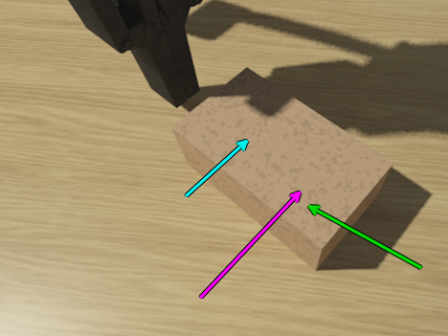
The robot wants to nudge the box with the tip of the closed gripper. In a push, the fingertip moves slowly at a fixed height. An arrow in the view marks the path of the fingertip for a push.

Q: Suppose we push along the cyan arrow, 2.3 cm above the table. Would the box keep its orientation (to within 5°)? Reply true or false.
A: false
